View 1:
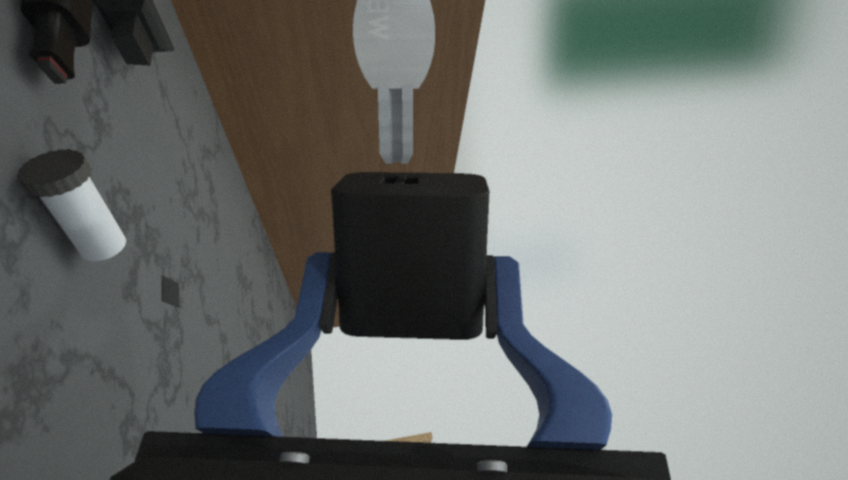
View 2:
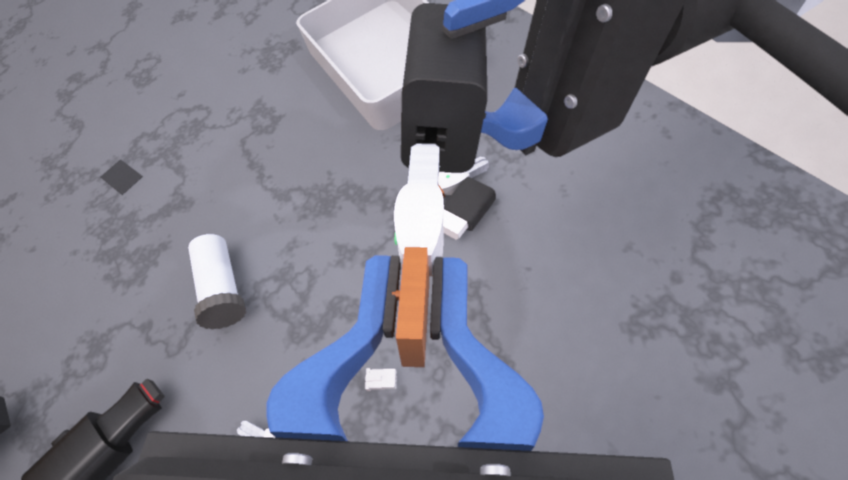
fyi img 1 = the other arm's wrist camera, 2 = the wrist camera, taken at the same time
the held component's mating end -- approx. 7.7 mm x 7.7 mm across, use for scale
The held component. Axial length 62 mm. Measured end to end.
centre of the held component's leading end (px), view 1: (396, 161)
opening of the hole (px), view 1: (400, 179)
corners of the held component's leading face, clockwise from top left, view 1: (386, 159), (407, 159), (407, 163), (385, 163)
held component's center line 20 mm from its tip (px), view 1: (395, 73)
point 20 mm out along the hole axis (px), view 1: (399, 93)
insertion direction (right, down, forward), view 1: [0.00, 0.94, 0.33]
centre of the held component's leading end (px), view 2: (426, 150)
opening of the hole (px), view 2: (430, 138)
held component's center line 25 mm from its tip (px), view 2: (421, 220)
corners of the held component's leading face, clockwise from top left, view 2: (416, 144), (435, 144), (435, 157), (417, 157)
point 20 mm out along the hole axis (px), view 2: (427, 191)
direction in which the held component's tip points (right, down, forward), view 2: [0.06, -0.83, 0.56]
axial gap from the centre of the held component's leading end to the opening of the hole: 4.2 mm
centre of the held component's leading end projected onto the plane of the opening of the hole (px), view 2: (426, 140)
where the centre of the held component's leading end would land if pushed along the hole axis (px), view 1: (397, 178)
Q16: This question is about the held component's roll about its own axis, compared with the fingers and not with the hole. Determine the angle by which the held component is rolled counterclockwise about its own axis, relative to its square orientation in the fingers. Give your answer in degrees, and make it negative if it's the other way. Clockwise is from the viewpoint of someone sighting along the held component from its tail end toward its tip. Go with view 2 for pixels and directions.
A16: 0
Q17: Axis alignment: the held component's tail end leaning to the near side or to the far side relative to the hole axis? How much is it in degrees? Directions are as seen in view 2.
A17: 0°
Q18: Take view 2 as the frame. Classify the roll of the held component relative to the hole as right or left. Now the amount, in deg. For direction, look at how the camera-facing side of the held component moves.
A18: 5° left
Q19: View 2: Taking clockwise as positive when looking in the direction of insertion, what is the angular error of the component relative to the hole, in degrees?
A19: -5°
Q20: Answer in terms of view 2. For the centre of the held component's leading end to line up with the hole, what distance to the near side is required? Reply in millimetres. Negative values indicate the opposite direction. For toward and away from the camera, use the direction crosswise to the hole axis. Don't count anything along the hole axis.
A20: 0.9
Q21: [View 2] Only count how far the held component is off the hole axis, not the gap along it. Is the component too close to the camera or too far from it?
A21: Too far
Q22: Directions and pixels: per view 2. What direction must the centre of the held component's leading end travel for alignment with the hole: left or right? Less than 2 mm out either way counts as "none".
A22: none
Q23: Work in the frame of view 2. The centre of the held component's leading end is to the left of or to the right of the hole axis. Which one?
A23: left
